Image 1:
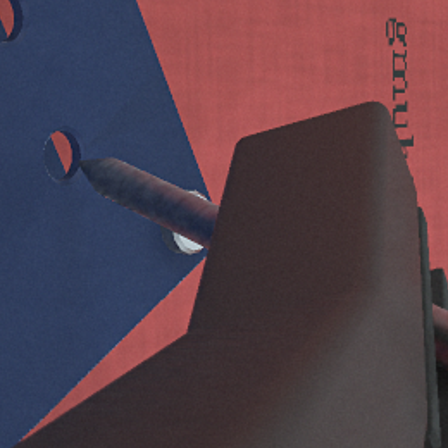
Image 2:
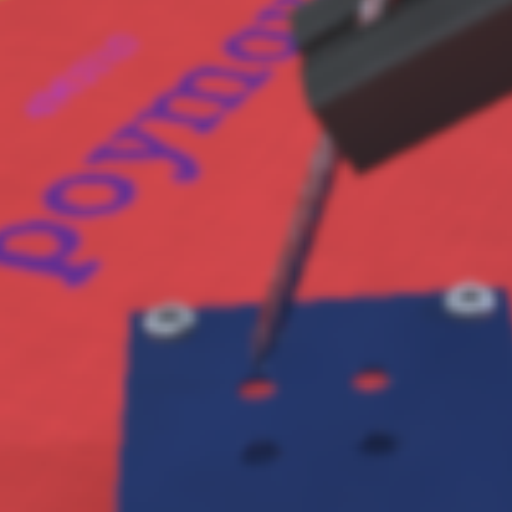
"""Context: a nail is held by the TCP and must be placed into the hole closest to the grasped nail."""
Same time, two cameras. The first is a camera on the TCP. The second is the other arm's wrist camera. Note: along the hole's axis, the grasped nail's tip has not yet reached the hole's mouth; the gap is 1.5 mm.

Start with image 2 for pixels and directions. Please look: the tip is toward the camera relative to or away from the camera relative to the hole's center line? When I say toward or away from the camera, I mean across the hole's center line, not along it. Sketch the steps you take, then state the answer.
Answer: Image 2: tip at (255, 370), hole at (256, 384)
Image 1: tip at (80, 163), hole at (65, 155)
Let g be the gap along the axis, d the offset away from image 2's camera, and s the offset to the right in image 2
s ≈ 0.0 mm
In image 2 it looks 1.6 mm out along the axis: 0.83 g + 0.56 d = 1.6
In image 1 it looks 0.6 mm across the axis (down is positive): 0.84 d + 0.55 s = 0.6
Solving: g = 1.4 mm, d = 0.7 mm
=> away
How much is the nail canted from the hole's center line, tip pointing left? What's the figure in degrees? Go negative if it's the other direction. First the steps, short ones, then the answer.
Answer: Tip at (255, 370)
30 mm back along its center line: (328, 154)
If it were straight, that would be at (232, 149)
The difference has a component of 95.5 px right
At about 8.96 px/mm, that's 95.5 / 8.96 = 10.7 mm
Its tail end leans asin(10.7 / 30) = 21° that way, so its tip points left
=> 21
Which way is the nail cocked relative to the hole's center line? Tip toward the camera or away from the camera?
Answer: toward
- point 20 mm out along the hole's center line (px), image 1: (240, 158)
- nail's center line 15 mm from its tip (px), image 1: (167, 205)
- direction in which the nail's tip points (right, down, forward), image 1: [-0.63, -0.27, 0.73]
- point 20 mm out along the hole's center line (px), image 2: (241, 241)
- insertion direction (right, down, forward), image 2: [-0.03, 0.81, 0.58]
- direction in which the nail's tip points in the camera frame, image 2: [-0.37, 0.81, 0.45]
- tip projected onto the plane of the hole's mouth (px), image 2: (256, 380)
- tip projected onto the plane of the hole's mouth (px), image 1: (68, 162)
